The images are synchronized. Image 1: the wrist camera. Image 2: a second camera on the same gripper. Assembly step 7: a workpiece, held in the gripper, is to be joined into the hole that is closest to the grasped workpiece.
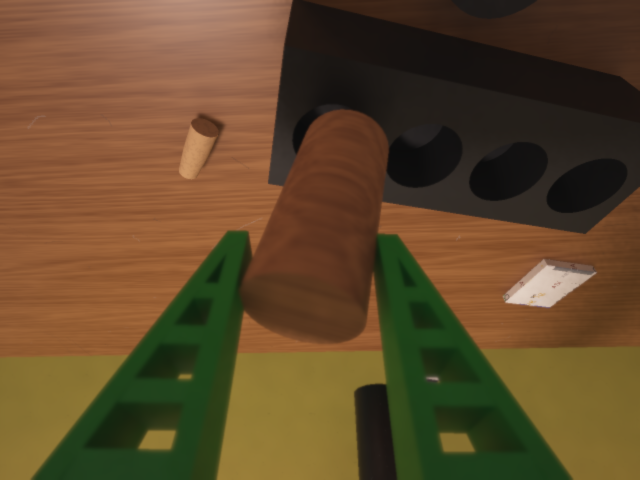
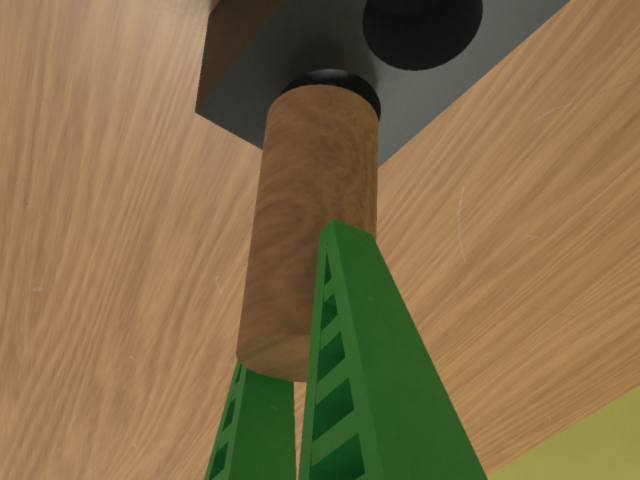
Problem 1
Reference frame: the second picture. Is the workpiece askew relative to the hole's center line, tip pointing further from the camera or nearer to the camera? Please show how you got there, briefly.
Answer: Tip at (322, 124)
50 mm back along its center line: (307, 322)
If it were straight, that would be at (332, 300)
The difference has a component of 25.6 px further from the camera
At about 3.01 px/mm, that's 25.6 / 3.01 = 8.5 mm
Its rear end leans asin(8.5 / 50) = 10° that way, so its tip points nearer to the camera
Answer: nearer
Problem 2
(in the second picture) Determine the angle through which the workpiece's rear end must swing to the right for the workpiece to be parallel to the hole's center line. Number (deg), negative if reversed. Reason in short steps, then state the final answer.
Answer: Tip at (322, 124)
50 mm back along its center line: (307, 322)
If it were straight, that would be at (332, 300)
The difference has a component of 27.6 px to the left
At about 5.3 px/mm, that's 27.6 / 5.3 = 5.2 mm
Its rear end leans asin(5.2 / 50) = 6° that way, so its tip points to the right
Answer: 6
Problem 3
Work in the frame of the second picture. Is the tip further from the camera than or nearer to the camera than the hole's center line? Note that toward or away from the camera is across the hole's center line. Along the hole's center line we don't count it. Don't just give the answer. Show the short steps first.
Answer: The second picture: tip at (322, 124), hole at (328, 114)
The first picture: tip at (345, 149), hole at (331, 141)
Let g be the gap along the axis, d the offset away from the second picture's camera, and s the offset to the right in the second picture
s ≈ -1.5 mm
In the second picture it looks 2.2 mm out along the axis: 0.62 g + 0.78 d + 0.01 s = 2.2
In the first picture it looks 4.2 mm across the axis (right is positive): -0.89 d + 0.46 s = 4.2
Solving: g = 10.5 mm, d = -5.5 mm
Answer: nearer
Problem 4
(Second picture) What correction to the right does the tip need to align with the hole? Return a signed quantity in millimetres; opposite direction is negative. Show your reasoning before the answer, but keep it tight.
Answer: Tip at (322, 124), hole at (328, 114)
Gap along the axis ≈ 10.6 mm
Pushed straight in, it lands at (321, 96)
Its miss has a component of 6.0 px to the left
Scale that way ≈ 4.05 px/mm
Offset = 6.0 / 4.05 = 1.5 mm
Answer: 1.5
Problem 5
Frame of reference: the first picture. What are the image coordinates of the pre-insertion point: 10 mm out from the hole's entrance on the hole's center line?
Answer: (332, 159)
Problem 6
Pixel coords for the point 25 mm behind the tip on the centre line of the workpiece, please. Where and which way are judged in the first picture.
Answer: (330, 203)
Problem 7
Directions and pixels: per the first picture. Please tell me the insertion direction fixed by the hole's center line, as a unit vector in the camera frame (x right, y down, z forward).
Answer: [0.00, -0.75, 0.66]
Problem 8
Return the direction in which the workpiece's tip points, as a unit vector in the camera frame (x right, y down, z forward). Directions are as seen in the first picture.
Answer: [0.20, -0.73, 0.65]
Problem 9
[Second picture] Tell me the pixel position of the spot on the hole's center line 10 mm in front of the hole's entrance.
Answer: (329, 140)
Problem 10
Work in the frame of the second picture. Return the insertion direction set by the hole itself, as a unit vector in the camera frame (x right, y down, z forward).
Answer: [-0.04, -0.77, 0.64]
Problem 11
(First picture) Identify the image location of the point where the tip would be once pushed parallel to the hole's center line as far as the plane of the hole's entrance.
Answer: (344, 131)
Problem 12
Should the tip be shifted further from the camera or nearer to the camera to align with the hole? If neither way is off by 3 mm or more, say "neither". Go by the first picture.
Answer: further
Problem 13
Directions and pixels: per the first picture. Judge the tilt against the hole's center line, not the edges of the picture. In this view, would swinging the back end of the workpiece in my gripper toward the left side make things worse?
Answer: Yes
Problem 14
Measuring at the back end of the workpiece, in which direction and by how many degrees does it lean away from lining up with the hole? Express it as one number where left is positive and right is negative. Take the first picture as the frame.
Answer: +11°
